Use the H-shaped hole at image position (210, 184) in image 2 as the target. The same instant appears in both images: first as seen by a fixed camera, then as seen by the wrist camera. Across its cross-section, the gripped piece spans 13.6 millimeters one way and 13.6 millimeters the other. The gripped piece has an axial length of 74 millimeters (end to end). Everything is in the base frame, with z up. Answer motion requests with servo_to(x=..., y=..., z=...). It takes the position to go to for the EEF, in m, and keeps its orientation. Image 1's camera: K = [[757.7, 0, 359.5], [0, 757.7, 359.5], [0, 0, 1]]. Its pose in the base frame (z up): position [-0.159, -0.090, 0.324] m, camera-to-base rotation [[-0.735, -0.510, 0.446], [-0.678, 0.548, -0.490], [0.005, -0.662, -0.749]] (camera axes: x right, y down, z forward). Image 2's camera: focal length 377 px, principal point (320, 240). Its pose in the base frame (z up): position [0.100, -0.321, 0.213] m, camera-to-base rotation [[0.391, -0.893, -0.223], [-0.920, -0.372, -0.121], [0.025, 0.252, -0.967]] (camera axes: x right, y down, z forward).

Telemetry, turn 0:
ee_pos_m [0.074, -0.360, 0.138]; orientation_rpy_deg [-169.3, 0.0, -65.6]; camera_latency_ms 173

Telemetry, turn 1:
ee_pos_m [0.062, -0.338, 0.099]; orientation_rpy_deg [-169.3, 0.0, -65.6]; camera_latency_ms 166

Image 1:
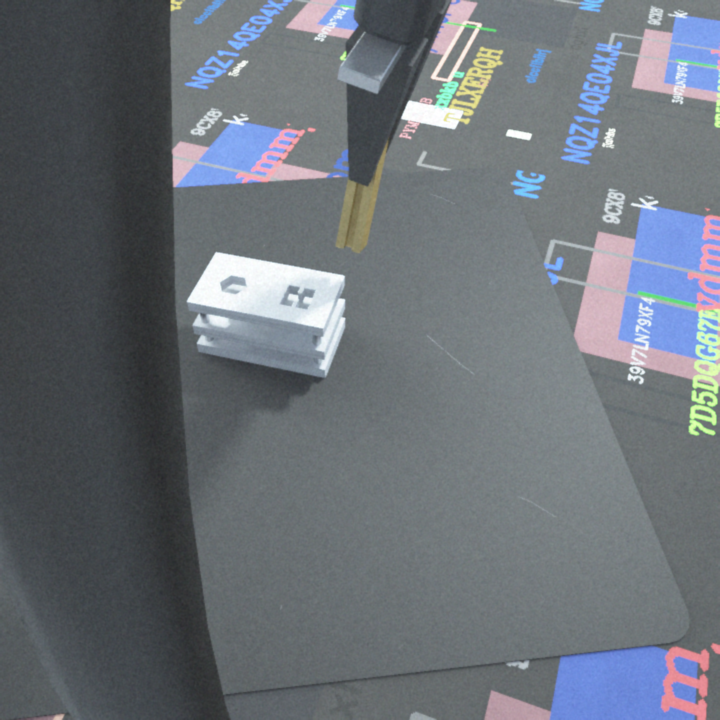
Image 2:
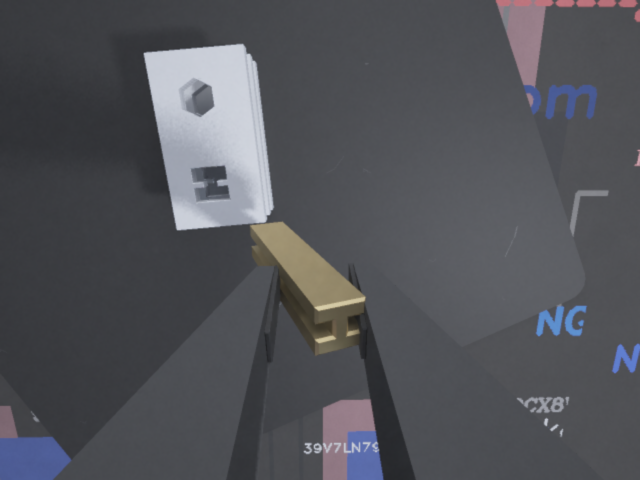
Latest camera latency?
166 ms
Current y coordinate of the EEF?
-0.338
